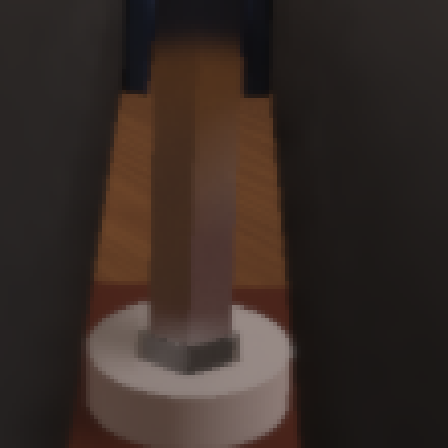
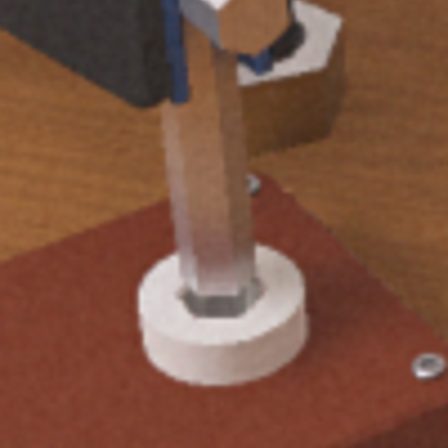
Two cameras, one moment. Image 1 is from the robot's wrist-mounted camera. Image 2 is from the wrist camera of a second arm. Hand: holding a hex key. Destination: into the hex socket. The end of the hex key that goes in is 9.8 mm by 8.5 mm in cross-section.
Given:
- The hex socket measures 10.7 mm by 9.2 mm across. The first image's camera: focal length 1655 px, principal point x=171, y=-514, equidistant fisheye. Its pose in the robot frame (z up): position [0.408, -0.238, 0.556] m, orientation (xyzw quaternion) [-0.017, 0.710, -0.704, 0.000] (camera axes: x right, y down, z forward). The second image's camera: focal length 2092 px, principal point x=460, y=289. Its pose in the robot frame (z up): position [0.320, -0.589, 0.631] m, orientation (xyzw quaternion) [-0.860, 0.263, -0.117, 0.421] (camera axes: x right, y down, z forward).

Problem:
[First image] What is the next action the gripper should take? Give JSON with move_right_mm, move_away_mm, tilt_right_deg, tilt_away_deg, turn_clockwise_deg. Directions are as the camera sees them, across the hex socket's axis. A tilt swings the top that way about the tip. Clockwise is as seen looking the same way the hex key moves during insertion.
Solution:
{"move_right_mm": 0.0, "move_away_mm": 0.0, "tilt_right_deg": 0, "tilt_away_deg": 0, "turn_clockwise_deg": 0}
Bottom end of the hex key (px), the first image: x=189, y=328
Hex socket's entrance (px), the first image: x=189, y=345
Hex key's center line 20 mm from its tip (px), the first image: x=194, y=158
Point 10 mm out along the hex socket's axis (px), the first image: x=191, y=264
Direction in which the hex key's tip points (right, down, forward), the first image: [-0.02, 1.00, 0.00]
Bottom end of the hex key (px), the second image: x=219, y=278
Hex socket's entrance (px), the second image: x=220, y=291
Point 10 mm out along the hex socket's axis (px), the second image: x=213, y=229
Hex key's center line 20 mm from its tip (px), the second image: x=205, y=149
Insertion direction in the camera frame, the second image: [0.02, 0.79, 0.62]
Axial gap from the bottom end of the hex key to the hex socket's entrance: 2.2 mm
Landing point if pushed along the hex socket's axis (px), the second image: x=220, y=291
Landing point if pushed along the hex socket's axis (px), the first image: x=189, y=345

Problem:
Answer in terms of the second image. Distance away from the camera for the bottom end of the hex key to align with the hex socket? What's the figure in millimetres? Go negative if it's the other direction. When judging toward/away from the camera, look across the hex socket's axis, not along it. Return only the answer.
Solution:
+0.1
